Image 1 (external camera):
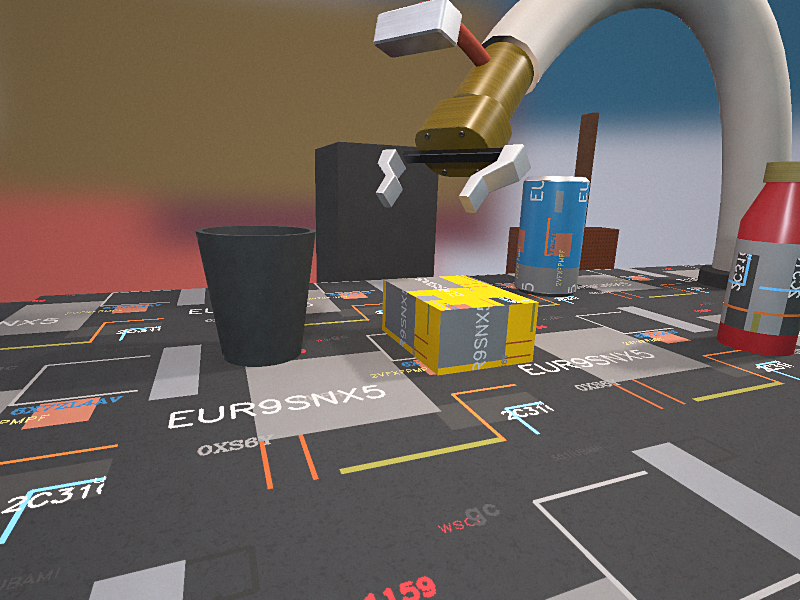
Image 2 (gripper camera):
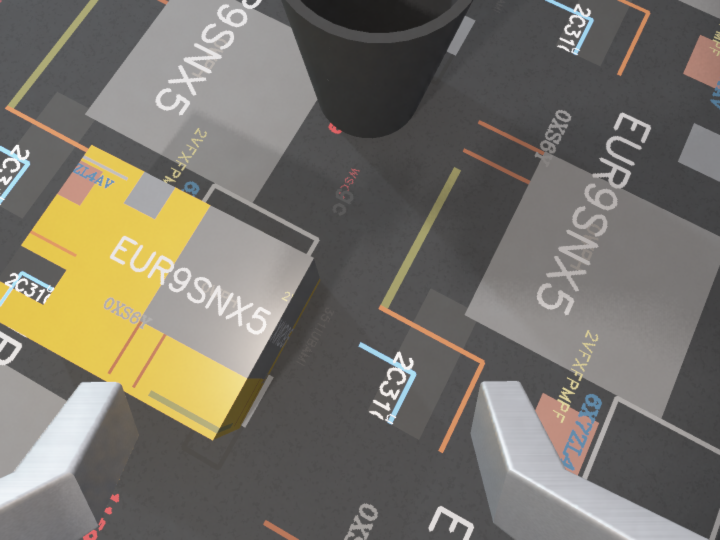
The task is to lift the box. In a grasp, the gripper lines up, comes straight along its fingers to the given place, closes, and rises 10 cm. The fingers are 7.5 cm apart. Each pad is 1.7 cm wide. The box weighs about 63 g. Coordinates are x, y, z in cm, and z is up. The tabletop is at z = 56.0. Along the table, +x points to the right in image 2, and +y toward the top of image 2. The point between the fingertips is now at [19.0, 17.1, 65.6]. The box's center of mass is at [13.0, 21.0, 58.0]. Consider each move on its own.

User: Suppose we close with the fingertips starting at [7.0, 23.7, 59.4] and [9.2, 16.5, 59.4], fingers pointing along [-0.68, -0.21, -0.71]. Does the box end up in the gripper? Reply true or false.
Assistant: false

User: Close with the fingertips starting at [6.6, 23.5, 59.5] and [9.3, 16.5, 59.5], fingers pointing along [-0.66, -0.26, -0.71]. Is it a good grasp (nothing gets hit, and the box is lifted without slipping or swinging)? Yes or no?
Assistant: No
